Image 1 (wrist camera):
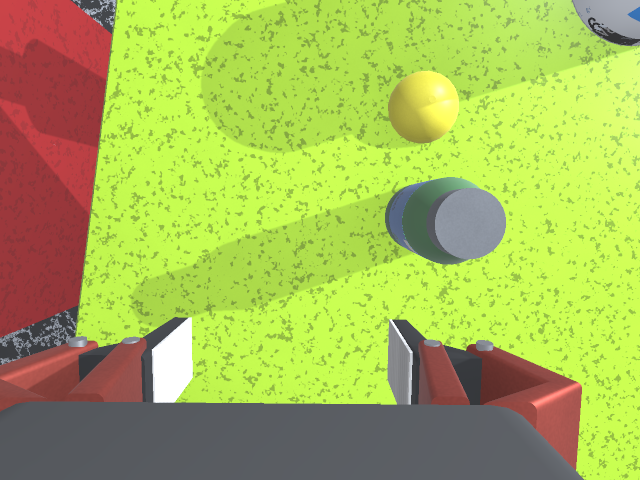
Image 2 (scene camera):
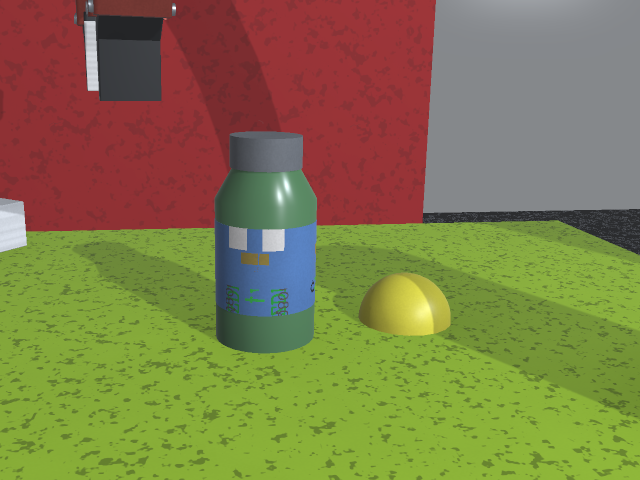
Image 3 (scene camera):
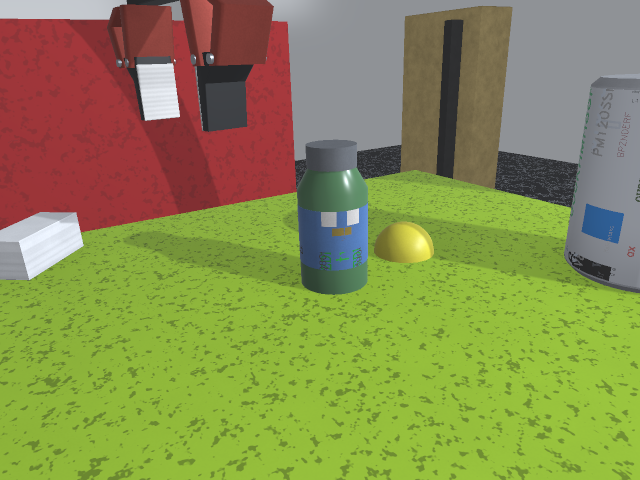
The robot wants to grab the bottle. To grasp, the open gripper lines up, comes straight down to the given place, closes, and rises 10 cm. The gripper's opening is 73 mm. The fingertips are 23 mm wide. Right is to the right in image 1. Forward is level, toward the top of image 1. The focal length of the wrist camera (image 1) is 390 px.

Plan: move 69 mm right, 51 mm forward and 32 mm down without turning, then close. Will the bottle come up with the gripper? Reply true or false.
true

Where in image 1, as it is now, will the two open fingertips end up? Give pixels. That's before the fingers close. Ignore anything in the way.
(367, 209) and (531, 210)

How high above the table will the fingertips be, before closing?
60 mm
